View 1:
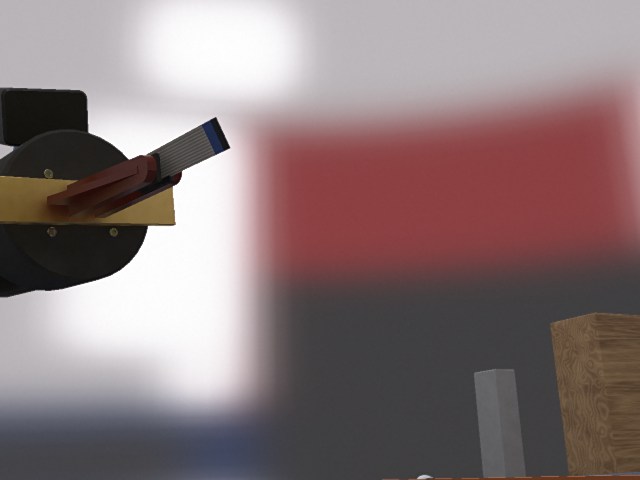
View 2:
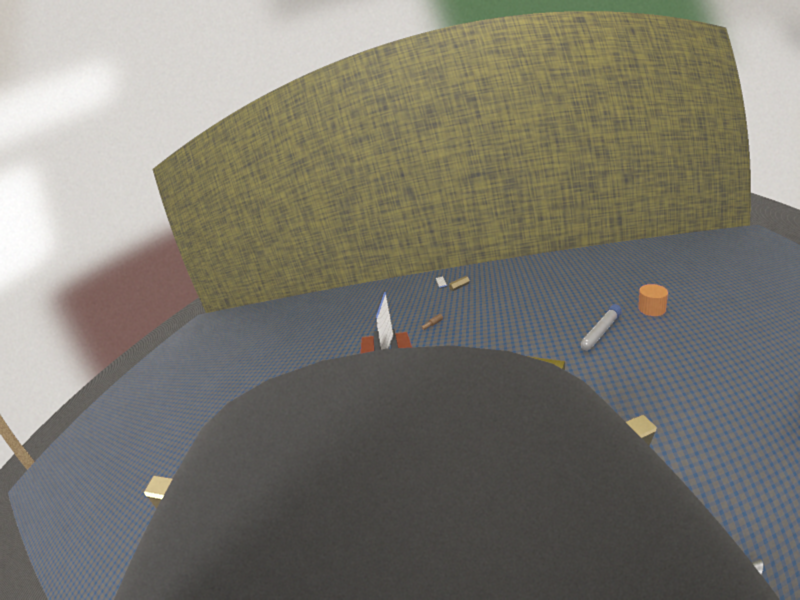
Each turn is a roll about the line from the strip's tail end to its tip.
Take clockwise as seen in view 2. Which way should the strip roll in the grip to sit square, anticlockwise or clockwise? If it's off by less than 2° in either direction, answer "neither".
anticlockwise
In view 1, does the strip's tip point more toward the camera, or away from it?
toward
